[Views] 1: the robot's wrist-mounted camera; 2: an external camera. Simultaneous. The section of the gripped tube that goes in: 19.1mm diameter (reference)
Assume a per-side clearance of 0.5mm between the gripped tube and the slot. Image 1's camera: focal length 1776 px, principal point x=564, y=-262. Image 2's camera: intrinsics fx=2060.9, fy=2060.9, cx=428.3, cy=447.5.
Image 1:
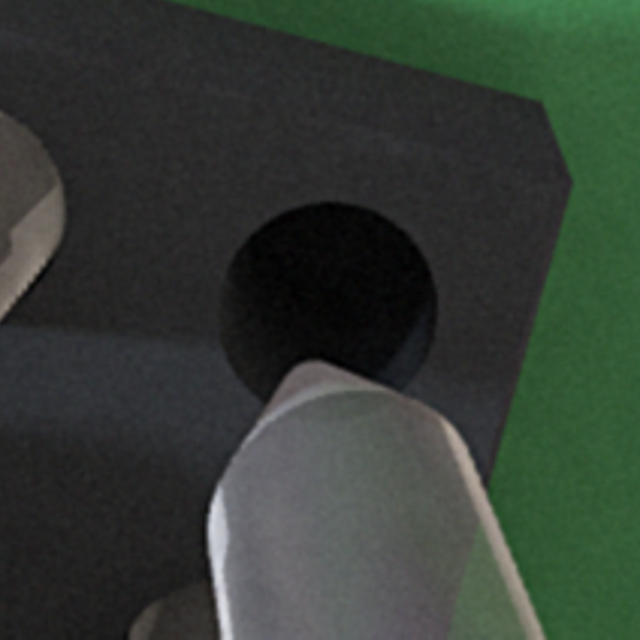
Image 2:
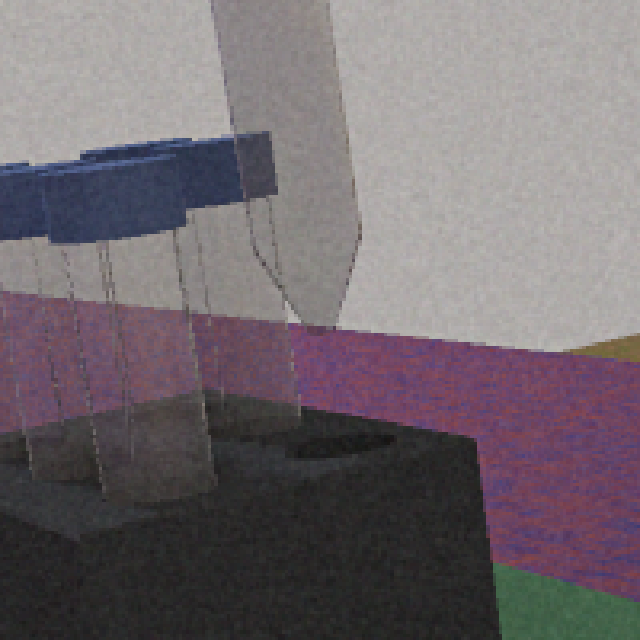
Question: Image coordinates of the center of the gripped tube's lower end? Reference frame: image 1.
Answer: x=311, y=389

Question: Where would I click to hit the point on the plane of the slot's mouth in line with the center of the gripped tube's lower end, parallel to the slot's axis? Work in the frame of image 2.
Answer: x=338, y=446

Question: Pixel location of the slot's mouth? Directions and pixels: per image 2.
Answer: x=340, y=445

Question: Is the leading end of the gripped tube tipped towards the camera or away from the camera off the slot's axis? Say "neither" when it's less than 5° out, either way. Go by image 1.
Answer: Towards

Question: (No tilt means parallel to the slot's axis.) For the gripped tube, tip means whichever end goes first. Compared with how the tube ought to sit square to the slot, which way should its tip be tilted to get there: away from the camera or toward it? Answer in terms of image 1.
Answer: Away from the camera

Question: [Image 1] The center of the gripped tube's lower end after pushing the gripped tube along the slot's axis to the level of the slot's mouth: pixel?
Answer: x=326, y=314

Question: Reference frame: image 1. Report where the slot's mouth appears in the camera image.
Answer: x=328, y=311

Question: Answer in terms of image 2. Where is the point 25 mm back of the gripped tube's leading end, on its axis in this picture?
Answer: x=300, y=198

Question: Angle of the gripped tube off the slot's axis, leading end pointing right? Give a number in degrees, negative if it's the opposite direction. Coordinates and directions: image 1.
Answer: -14

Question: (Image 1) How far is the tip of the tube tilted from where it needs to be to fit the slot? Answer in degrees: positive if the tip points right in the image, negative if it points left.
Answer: -14°

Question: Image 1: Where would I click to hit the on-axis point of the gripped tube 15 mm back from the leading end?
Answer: x=340, y=496

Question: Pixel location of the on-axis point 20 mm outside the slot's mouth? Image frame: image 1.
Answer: x=313, y=381

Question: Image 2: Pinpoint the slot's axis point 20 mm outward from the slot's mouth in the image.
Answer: x=324, y=336

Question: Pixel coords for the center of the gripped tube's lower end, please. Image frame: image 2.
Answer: x=321, y=330

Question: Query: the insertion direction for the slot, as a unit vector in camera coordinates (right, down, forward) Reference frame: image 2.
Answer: [0.13, 0.97, 0.20]

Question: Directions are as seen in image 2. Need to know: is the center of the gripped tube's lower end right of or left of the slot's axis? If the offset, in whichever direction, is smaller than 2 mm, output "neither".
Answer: neither
